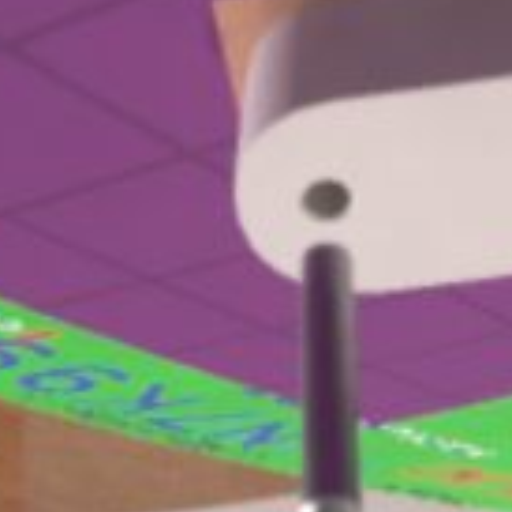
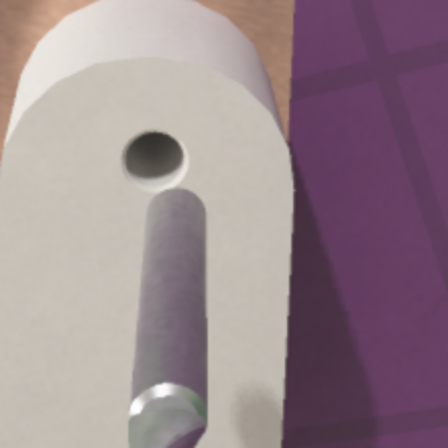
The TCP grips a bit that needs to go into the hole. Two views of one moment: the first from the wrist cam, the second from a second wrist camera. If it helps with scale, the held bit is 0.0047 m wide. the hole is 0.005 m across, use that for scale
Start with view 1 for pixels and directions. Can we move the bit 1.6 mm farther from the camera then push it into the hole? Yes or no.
No. Swing the bit's tail end 2° closer to the camera, pivoting on its leading end. Then make that move, and push it straight in.
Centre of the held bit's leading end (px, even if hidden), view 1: (326, 257)
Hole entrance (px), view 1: (327, 201)
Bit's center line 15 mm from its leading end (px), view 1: (329, 380)
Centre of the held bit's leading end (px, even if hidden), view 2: (176, 213)
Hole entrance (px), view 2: (154, 161)
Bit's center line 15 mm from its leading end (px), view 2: (172, 306)
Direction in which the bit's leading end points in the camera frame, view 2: [-0.06, -0.27, 0.96]
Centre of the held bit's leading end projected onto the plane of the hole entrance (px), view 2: (173, 164)
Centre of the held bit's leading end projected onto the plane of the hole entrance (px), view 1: (328, 188)
